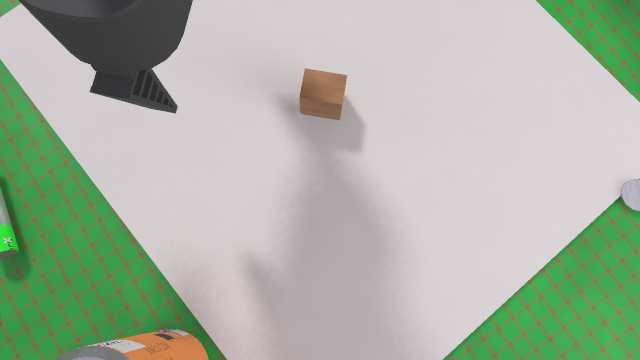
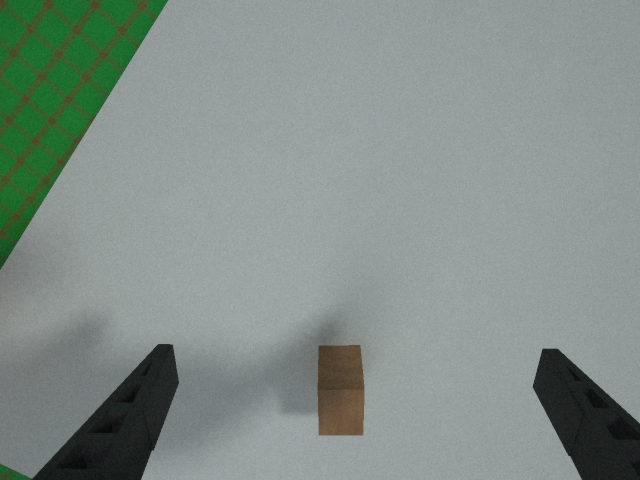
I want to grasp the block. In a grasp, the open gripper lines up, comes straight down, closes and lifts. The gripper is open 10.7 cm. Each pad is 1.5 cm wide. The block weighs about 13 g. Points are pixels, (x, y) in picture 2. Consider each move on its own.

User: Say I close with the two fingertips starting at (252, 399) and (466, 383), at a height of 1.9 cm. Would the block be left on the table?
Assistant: No

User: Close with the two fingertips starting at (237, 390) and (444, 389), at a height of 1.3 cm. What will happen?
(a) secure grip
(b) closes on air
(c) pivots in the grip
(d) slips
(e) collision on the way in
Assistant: a

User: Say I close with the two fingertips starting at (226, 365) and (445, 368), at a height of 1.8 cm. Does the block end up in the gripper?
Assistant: Yes.

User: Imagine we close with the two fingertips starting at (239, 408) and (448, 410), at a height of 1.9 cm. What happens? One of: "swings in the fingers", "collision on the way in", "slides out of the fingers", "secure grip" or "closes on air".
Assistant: secure grip

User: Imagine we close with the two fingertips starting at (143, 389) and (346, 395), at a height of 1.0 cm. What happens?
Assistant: A finger hits the block on the way in.

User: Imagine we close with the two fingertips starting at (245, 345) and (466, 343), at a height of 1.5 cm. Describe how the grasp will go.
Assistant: The fingers miss it, and close on air.

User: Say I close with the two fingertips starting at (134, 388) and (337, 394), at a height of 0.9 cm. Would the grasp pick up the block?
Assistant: No

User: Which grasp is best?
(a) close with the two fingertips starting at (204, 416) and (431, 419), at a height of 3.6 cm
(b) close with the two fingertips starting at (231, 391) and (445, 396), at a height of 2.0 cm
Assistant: (b)

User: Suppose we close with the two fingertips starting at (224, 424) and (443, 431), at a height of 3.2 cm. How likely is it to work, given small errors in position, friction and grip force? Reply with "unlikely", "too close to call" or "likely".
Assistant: too close to call
